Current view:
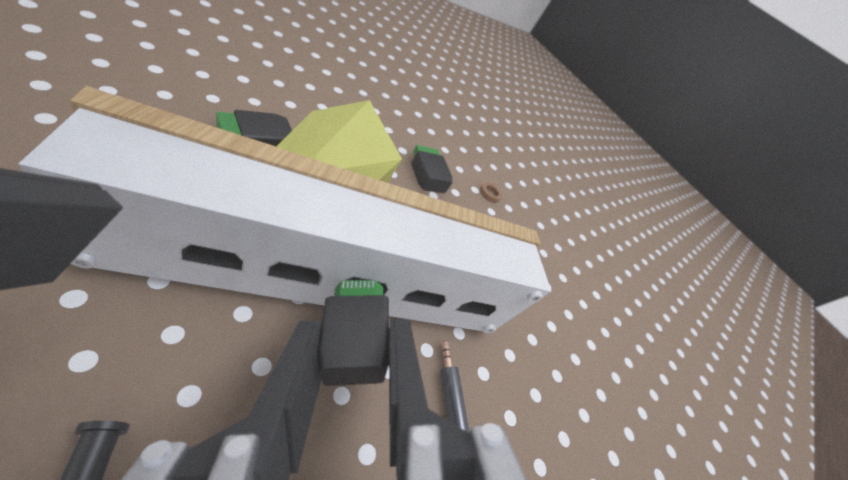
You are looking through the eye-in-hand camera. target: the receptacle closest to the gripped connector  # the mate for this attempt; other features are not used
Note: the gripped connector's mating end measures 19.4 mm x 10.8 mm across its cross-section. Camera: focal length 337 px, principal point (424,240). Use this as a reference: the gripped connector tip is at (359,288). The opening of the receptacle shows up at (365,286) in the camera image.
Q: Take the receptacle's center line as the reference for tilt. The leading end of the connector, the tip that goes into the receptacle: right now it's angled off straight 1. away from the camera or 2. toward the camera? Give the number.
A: 1
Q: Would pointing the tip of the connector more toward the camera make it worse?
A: No
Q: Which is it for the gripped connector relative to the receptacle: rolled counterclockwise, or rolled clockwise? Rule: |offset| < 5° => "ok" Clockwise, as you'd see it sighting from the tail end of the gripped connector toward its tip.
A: Counterclockwise
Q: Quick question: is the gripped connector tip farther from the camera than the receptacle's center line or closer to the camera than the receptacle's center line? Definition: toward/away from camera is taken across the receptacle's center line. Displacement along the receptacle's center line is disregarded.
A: Closer
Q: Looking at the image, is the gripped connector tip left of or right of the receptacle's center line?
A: Left
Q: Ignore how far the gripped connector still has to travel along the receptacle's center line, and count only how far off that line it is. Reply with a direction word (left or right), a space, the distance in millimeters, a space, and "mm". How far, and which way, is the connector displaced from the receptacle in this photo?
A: left 2.7 mm
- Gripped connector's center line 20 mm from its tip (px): (356,330)
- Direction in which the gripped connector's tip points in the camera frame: [-0.09, -0.67, 0.73]
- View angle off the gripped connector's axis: 51°
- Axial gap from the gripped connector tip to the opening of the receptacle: 2.8 mm
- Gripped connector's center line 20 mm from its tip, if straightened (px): (356,334)
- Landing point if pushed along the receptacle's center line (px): (359,282)
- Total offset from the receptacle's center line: 3.9 mm
